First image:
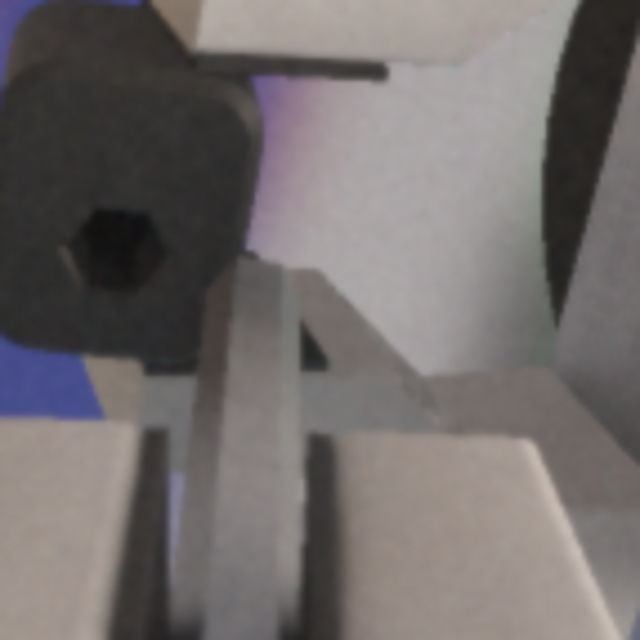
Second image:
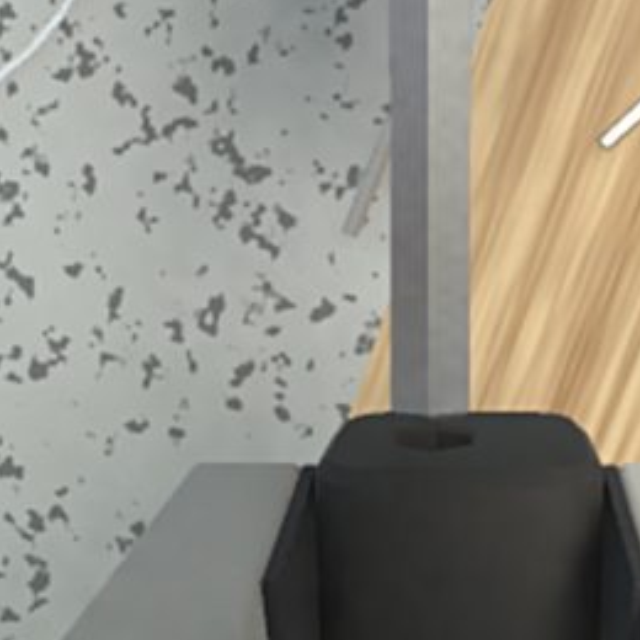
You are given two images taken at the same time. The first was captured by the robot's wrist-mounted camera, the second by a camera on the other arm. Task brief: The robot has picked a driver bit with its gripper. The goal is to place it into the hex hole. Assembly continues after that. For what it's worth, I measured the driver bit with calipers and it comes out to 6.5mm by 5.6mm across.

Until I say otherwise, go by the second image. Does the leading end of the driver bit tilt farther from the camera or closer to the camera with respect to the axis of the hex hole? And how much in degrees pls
6° closer
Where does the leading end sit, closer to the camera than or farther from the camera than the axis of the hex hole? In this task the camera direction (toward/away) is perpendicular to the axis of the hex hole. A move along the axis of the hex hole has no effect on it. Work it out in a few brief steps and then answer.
The second image: leading end at [431, 413], hex hole at [433, 436]
The first image: leading end at [253, 293], hex hole at [117, 254]
Let g be the gap along the axis, d the offset away from the second image's camera, and s the offset to the right in the second image
s ≈ -0.1 mm
In the second image it looks 1.7 mm out along the axis: 0.96 g + 0.29 d = 1.7
In the first image it looks 9.5 mm across the axis (right is positive): -1.0 d + 0.08 s = 9.5
Solving: g = 4.6 mm, d = -9.5 mm
Final answer: Closer
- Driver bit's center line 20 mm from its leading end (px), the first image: [244, 446]
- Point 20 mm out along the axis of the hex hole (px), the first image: [118, 400]
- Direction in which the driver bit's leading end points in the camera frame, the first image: [0.02, -0.40, 0.92]
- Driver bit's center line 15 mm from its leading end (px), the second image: [431, 206]
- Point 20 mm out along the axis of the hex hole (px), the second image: [431, 198]
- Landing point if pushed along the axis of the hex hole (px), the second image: [431, 473]
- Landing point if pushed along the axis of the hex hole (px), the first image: [248, 264]
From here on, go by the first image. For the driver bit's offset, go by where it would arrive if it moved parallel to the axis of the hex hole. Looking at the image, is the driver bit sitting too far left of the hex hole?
No
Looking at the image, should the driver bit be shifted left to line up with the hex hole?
Yes
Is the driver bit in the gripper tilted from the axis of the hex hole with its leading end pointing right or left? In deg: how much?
6° right
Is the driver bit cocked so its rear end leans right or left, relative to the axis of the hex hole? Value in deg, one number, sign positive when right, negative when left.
-6
